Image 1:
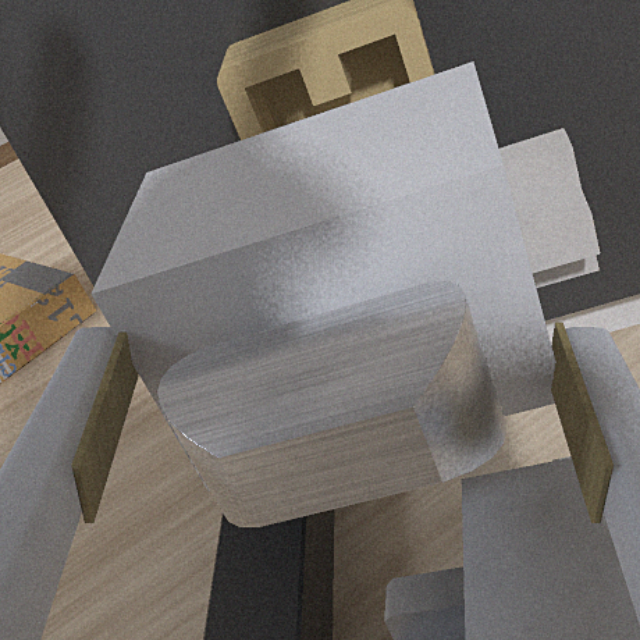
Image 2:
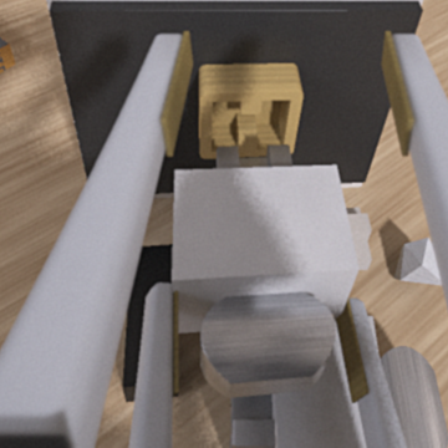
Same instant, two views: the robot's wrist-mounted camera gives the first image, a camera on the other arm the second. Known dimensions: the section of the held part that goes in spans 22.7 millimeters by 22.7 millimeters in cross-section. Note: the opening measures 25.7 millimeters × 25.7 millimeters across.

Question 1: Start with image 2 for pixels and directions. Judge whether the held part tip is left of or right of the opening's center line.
left
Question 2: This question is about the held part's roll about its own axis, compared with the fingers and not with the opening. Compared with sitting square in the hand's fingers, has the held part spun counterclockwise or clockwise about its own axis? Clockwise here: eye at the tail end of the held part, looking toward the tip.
counterclockwise
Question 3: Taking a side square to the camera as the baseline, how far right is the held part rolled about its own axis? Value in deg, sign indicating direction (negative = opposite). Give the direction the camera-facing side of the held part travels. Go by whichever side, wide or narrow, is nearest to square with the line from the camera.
6
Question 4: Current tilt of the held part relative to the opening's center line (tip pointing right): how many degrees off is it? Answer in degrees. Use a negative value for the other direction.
1
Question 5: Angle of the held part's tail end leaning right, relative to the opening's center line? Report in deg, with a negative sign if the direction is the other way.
-1
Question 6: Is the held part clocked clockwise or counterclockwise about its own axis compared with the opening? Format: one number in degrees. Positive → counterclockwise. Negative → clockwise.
0
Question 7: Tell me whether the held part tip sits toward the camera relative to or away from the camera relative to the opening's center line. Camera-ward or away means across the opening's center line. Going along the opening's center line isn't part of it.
away
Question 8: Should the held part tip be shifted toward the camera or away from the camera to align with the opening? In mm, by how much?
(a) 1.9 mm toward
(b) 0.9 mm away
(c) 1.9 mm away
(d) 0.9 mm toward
a
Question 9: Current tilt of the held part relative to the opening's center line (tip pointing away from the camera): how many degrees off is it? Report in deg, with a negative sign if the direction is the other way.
0
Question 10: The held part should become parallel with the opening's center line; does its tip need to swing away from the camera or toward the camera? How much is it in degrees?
0°
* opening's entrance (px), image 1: (345, 134)
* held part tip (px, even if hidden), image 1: (344, 184)
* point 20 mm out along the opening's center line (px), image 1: (345, 184)
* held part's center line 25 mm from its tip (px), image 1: (340, 263)
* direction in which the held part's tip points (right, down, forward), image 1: [0.02, -0.60, 0.80]
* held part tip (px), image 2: (251, 166)
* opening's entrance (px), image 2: (249, 126)
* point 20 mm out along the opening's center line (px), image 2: (255, 174)
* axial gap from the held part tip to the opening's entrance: 15.1 mm
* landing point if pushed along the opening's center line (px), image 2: (247, 130)
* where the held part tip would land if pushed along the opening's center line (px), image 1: (344, 147)
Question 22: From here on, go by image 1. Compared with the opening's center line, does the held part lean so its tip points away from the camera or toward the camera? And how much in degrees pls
0°
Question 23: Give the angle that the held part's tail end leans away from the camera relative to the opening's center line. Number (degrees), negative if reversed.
0
